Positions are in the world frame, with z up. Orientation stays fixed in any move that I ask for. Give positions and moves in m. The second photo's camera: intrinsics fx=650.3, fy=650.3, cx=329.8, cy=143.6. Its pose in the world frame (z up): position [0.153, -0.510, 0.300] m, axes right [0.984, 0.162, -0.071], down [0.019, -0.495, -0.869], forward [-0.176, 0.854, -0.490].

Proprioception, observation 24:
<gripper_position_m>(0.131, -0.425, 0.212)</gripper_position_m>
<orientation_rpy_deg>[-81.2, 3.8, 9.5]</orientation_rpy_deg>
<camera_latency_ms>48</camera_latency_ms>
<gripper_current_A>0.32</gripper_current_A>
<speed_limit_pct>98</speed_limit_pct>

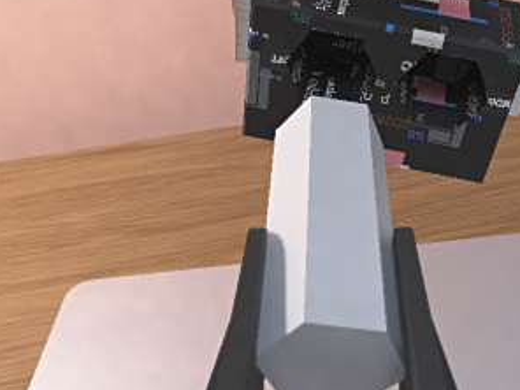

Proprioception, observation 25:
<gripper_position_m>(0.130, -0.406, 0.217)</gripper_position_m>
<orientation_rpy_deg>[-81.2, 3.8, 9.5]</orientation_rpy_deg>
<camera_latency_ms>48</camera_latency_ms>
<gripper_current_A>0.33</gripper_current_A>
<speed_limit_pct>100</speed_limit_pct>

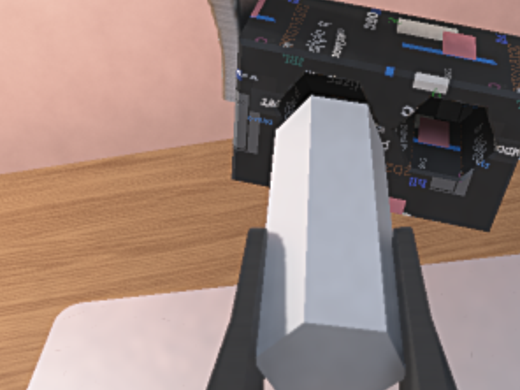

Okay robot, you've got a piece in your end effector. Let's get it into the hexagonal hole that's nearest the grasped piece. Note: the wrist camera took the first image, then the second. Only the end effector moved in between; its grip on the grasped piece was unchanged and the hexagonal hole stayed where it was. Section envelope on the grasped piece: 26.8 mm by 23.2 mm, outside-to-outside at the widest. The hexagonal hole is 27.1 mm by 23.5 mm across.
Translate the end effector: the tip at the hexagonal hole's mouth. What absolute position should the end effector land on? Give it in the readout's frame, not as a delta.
(0.127, -0.395, 0.218)

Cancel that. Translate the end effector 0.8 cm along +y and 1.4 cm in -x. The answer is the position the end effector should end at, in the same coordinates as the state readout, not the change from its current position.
(0.116, -0.398, 0.217)

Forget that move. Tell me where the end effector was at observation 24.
(0.131, -0.425, 0.212)
